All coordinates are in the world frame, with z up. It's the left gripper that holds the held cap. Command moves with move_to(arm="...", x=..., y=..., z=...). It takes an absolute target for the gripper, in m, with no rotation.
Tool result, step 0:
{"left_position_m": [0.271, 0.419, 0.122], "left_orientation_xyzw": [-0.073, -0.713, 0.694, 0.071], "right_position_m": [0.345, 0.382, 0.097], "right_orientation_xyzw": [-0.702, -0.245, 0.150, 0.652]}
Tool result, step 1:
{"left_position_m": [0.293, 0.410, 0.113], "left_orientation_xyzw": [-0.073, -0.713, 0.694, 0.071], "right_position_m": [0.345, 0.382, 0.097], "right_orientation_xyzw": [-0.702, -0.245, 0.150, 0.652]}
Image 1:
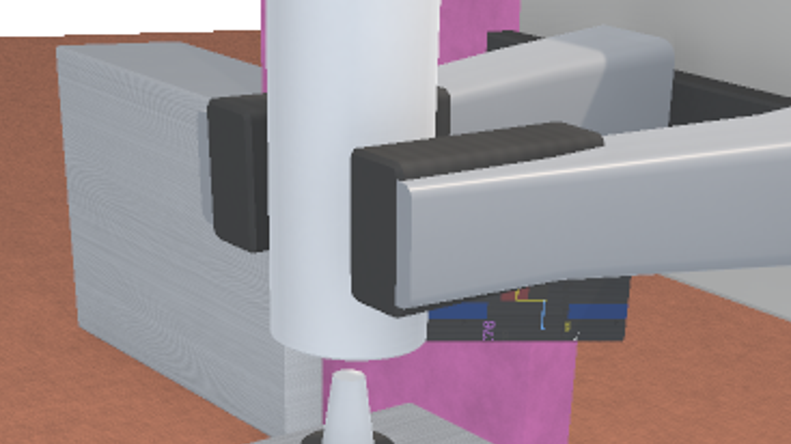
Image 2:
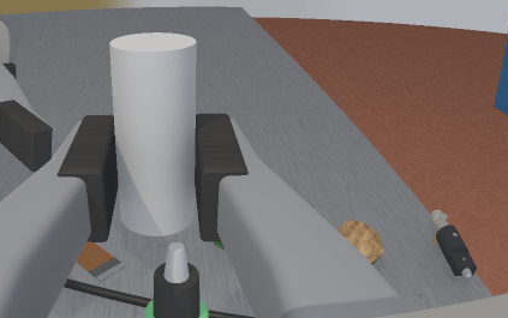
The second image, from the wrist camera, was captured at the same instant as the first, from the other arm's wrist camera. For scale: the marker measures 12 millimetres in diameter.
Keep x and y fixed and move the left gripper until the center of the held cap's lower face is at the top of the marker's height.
move_to(arm="left", x=0.293, y=0.410, z=0.106)
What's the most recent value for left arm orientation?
[-0.073, -0.713, 0.694, 0.071]
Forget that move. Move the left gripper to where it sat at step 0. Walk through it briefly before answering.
Now at [0.293, 0.410, 0.113]
Move by [-0.022, 0.009, 0.009]
x: 0.293 - 0.022 = 0.271
y: 0.410 + 0.009 = 0.419
z: 0.113 + 0.009 = 0.122
Final answer: move_to(arm="left", x=0.271, y=0.419, z=0.122)
